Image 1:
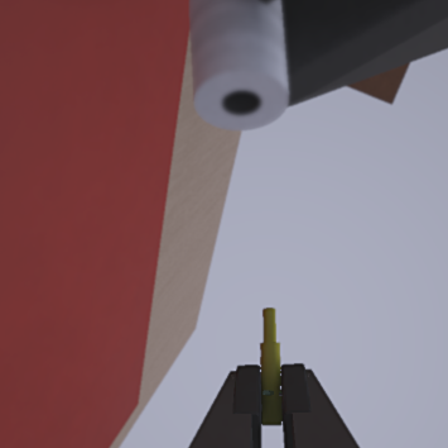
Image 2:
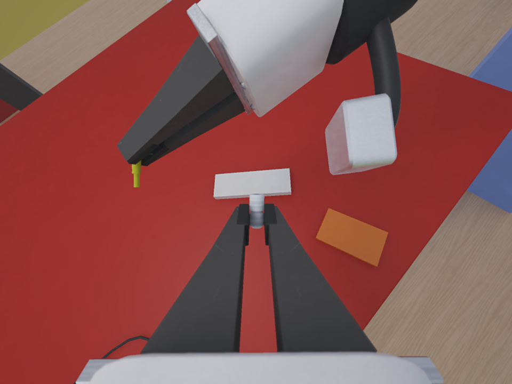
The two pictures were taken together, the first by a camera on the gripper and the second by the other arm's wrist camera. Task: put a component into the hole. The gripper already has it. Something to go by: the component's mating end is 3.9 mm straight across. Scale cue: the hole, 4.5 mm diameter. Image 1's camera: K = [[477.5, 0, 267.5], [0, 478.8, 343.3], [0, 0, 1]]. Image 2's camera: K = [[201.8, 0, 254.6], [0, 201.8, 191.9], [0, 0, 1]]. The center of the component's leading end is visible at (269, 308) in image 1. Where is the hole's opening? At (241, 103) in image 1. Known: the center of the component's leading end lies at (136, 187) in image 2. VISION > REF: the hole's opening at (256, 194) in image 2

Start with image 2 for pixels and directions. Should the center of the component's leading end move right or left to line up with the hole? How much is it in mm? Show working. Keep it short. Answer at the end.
Tip at (136, 187), hole at (256, 194)
Gap along the axis ≈ 3.8 mm
Pushed straight in, it lands at (137, 192)
Its miss has a component of 119.6 px left
Scale that way ≈ 1.41 px/mm
Offset = 119.6 / 1.41 = 84.8 mm
Final answer: 84.8 mm right
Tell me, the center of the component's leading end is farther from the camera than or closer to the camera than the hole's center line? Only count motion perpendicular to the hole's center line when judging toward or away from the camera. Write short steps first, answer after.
Image 2: tip at (136, 187), hole at (256, 194)
Image 1: tip at (269, 308), hole at (241, 103)
Let g be the gap along the axis, d the offset away from image 2's camera, and s the offset to the right in image 2
s ≈ -84.6 mm
In image 2 it looks 4.8 mm out along the axis: 1.0 g + 0.09 d + 0.03 s = 4.8
In image 1 it looks 4.1 mm across the axis (right is positive): -0.89 d - 0.45 s = 4.1
Solving: g = 3.9 mm, d = 38.2 mm
Final answer: Farther
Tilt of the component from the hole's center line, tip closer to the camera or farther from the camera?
Closer
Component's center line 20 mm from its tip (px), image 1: (270, 375)
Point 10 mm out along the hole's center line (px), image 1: (247, 189)
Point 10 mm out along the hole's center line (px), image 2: (256, 180)
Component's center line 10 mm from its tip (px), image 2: (136, 174)
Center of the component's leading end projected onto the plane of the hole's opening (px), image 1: (268, 296)
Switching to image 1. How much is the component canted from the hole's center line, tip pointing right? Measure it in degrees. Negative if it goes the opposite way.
3
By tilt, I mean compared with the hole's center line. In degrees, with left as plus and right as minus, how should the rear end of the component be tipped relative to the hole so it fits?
-3°
